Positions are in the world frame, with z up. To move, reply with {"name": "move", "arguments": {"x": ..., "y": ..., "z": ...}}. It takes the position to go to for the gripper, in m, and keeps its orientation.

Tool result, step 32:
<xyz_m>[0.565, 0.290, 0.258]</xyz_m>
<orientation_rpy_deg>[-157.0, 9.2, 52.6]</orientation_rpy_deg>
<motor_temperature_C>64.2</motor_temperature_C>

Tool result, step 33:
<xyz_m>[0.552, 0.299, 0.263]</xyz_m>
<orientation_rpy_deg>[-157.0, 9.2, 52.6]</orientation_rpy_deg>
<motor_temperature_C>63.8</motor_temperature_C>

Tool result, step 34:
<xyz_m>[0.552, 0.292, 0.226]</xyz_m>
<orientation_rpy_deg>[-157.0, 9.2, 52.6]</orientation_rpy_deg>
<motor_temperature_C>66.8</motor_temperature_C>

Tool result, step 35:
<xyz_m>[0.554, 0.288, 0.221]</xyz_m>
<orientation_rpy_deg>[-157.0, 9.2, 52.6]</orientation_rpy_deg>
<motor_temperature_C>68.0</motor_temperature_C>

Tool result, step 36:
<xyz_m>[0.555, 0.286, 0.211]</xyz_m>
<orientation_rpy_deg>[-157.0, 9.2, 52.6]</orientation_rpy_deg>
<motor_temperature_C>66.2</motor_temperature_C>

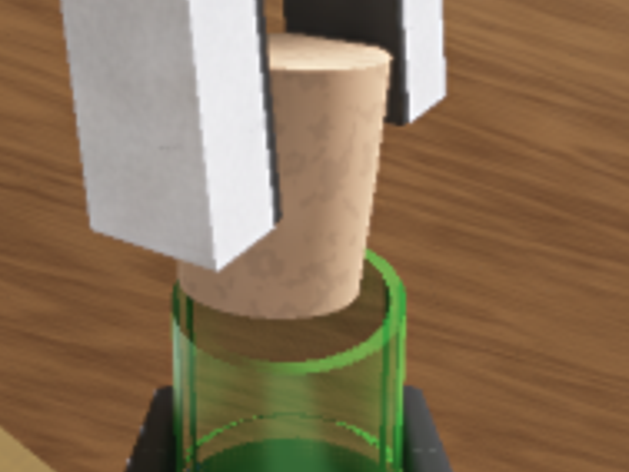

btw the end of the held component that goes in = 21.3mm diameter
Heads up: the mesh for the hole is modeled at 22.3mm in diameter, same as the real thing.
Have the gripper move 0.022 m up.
{"name": "move", "arguments": {"x": 0.555, "y": 0.286, "z": 0.233}}
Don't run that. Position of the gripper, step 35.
[0.554, 0.288, 0.221]
